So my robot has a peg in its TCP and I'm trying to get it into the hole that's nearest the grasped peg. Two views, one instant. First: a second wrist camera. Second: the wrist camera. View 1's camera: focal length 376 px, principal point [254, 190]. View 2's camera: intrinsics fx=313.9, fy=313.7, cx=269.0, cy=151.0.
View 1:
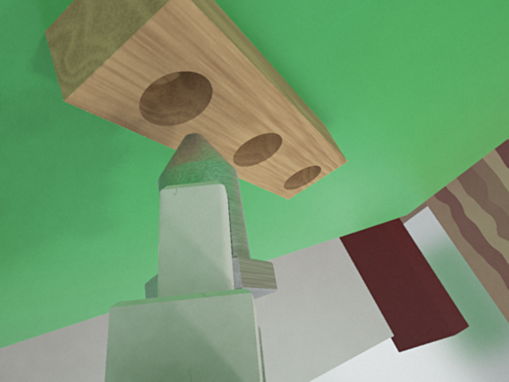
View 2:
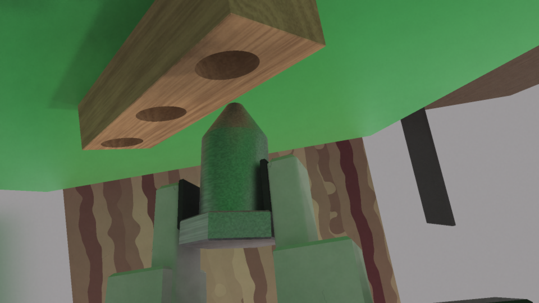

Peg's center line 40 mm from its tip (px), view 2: [235, 221]
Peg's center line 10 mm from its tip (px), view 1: [197, 168]
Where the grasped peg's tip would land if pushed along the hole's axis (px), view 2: [227, 66]
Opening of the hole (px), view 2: [227, 66]
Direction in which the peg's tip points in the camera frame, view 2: [-0.05, -0.93, 0.36]
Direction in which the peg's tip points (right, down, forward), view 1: [-0.16, -0.92, 0.37]
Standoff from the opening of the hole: 15.1 mm
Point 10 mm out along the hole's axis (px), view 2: [232, 92]
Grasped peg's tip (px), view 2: [234, 106]
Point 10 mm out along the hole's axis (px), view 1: [187, 125]

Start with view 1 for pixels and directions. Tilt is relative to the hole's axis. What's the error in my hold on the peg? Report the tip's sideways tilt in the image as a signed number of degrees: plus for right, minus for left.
15°

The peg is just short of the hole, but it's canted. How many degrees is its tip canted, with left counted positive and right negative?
-15°
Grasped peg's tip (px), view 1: [193, 138]

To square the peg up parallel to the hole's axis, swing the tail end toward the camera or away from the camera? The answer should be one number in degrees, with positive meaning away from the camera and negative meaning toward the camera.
-3

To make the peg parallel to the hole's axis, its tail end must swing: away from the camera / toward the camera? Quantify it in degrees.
Toward, 3°
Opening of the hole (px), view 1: [177, 100]
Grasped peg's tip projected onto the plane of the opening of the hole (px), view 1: [177, 100]

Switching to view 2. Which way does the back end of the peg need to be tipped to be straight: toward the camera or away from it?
The back end needs to be tipped away from the camera.

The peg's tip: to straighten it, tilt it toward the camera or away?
Toward, by 12°.
